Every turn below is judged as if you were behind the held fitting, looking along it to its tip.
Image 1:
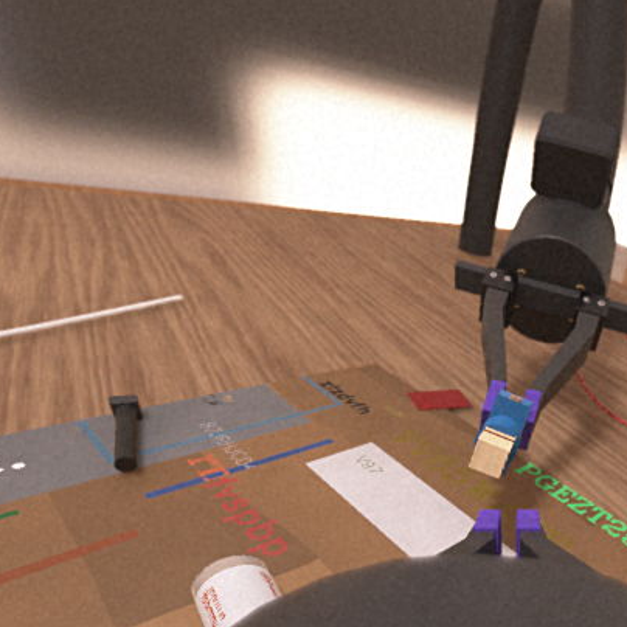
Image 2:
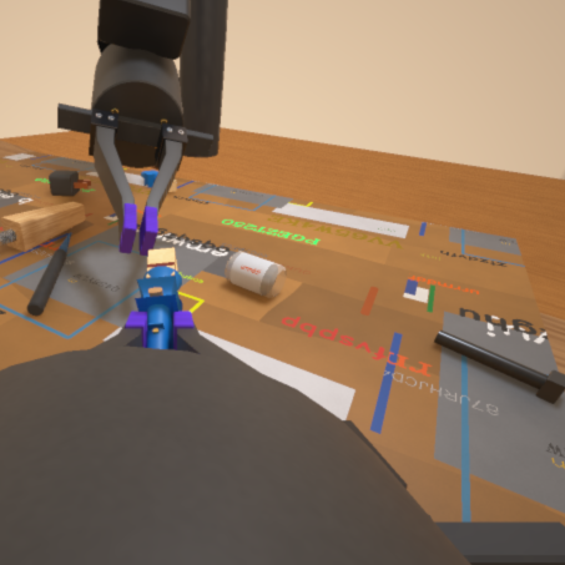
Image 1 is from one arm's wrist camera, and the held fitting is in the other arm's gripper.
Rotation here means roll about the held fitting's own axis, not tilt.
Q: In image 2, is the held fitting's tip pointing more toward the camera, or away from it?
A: Away
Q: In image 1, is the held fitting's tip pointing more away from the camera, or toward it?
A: Toward
